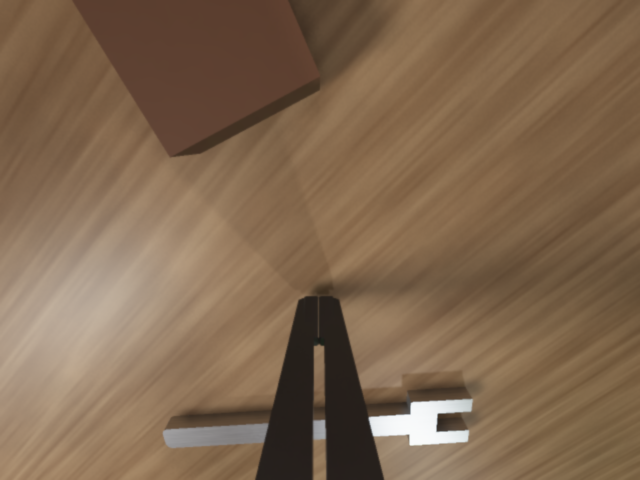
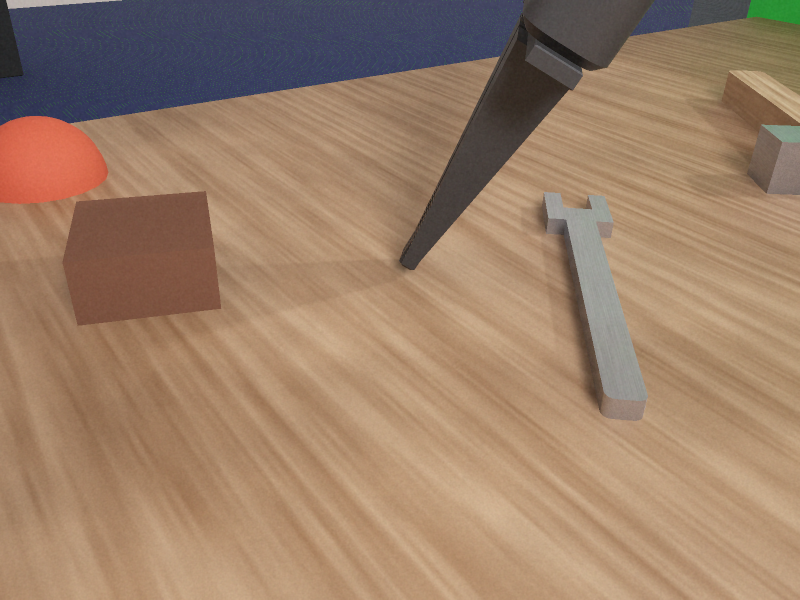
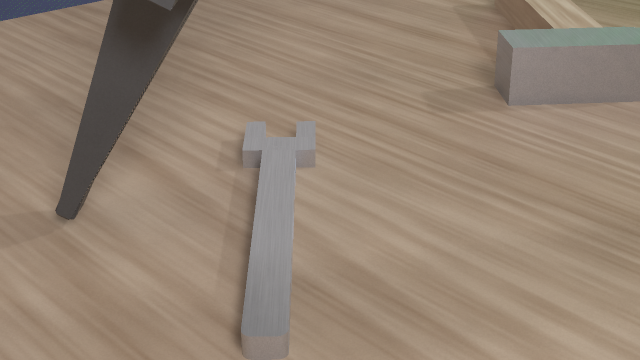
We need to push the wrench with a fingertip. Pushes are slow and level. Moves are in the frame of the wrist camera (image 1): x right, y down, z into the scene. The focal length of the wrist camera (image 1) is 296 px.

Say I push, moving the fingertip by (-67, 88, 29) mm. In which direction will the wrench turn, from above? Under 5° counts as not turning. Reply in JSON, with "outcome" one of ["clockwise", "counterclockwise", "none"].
{"outcome": "counterclockwise"}

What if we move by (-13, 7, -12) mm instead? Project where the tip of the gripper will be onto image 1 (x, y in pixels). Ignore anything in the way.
(288, 322)
